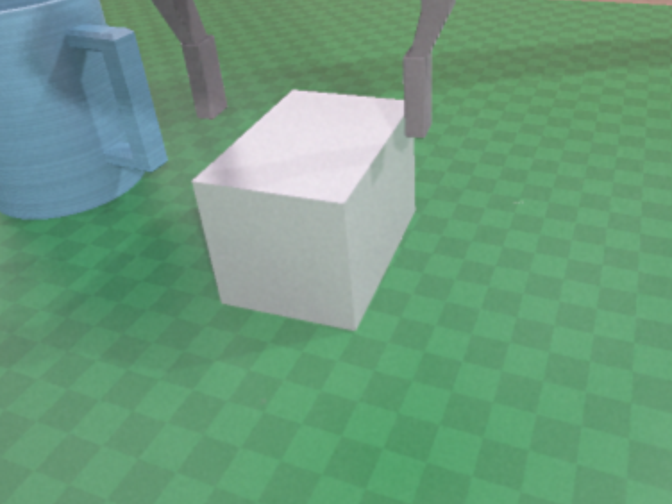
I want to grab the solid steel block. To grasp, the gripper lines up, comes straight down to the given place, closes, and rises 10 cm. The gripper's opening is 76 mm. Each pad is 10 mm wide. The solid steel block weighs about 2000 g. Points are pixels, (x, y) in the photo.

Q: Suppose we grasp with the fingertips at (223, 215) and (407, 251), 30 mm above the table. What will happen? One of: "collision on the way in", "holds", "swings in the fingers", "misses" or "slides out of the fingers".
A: swings in the fingers
